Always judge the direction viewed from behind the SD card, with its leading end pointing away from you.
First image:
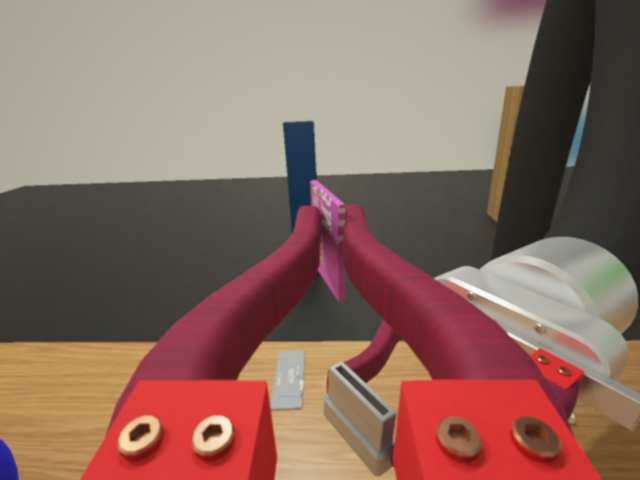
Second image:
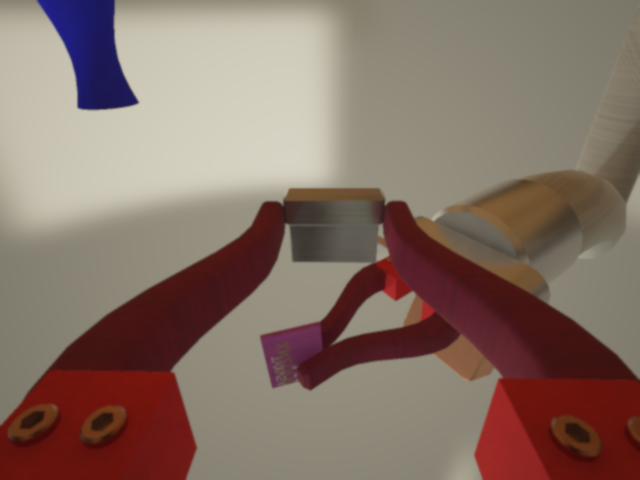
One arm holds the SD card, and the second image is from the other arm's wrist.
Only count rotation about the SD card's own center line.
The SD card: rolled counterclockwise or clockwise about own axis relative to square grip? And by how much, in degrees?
counterclockwise, 20°
